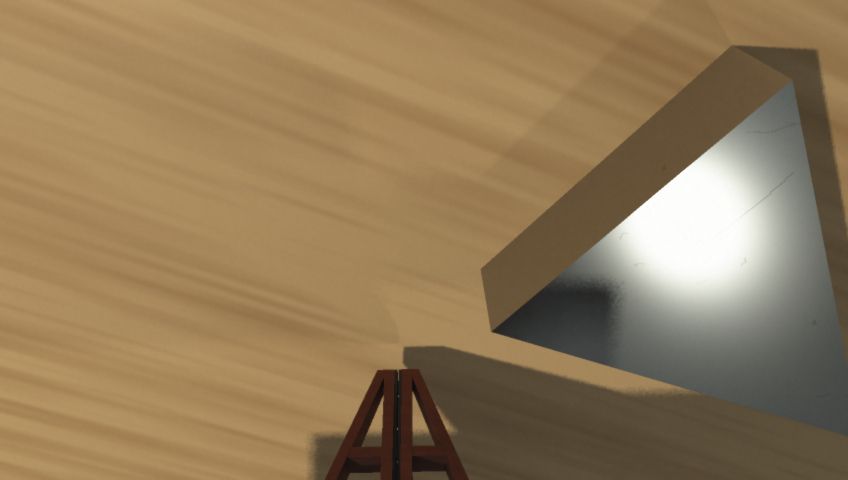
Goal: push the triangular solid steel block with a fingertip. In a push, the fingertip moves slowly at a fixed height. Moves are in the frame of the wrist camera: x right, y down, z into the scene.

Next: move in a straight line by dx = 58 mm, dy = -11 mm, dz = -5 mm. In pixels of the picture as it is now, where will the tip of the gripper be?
[702, 325]

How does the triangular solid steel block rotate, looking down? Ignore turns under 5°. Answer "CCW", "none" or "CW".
CCW
